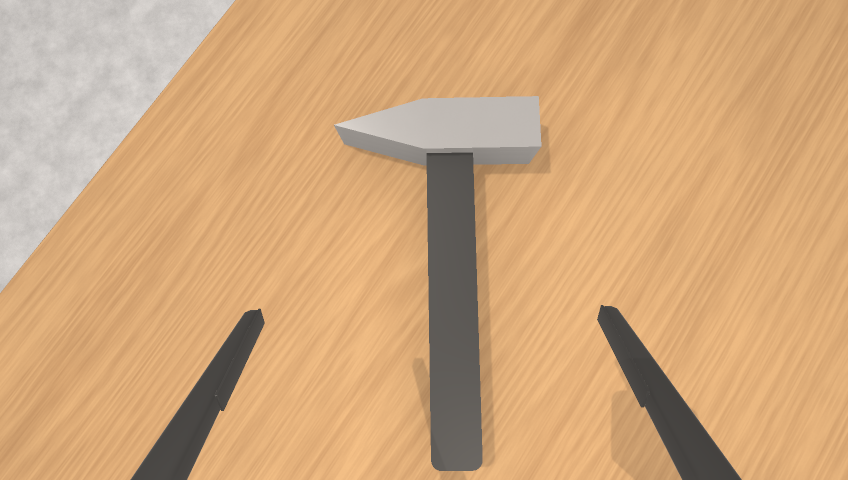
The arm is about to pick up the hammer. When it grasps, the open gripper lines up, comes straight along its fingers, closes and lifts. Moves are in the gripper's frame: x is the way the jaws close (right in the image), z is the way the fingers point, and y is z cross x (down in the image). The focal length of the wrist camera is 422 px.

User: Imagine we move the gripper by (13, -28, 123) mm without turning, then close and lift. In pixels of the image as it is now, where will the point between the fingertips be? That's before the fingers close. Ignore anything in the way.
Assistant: (453, 108)

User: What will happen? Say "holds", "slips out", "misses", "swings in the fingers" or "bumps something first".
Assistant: misses

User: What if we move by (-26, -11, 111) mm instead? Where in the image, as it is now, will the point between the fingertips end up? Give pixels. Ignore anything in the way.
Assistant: (376, 149)

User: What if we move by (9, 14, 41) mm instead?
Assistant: (452, 271)

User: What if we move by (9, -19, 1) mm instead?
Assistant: (464, 259)

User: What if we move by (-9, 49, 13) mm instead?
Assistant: (406, 387)

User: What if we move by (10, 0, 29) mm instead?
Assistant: (458, 258)

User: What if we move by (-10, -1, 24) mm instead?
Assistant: (401, 263)

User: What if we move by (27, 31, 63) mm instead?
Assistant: (489, 272)

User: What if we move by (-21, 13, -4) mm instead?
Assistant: (360, 354)
